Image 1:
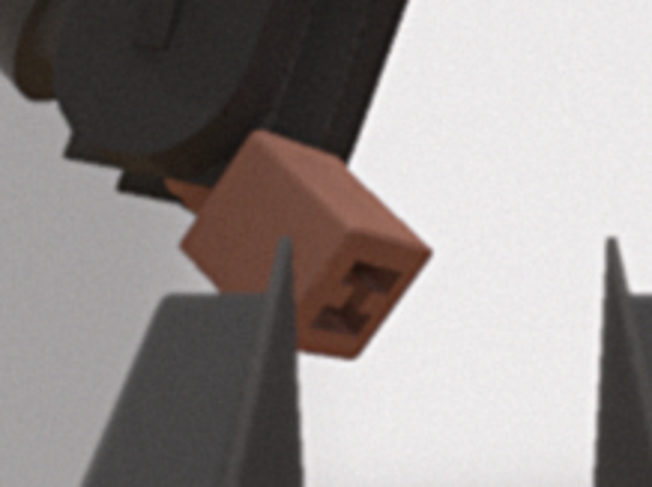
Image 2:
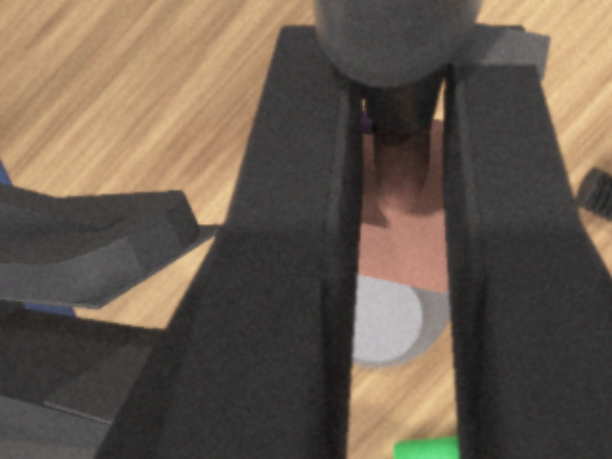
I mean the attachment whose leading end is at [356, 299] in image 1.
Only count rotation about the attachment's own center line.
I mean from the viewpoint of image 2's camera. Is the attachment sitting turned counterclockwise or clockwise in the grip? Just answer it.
clockwise
